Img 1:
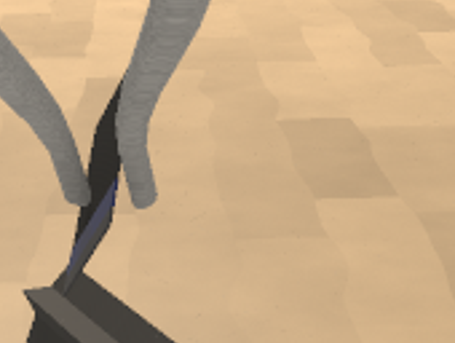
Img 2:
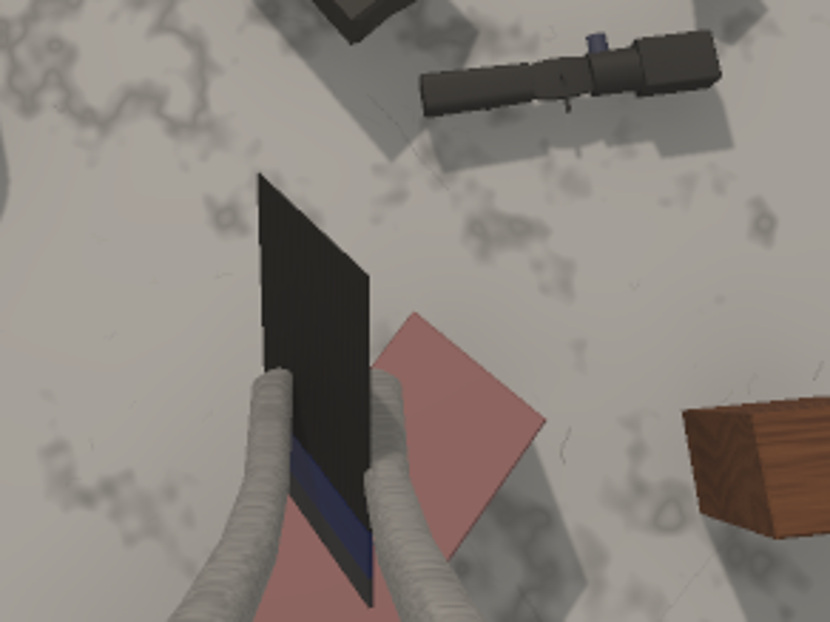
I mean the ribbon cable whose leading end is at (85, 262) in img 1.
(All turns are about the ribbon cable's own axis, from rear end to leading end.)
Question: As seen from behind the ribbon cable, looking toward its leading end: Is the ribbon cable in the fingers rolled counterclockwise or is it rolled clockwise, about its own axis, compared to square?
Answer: counterclockwise
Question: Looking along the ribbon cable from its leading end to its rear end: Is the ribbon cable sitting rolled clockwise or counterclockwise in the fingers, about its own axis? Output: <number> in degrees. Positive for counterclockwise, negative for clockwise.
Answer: -27
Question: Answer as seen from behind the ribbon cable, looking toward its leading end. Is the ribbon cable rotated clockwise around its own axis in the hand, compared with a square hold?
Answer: no
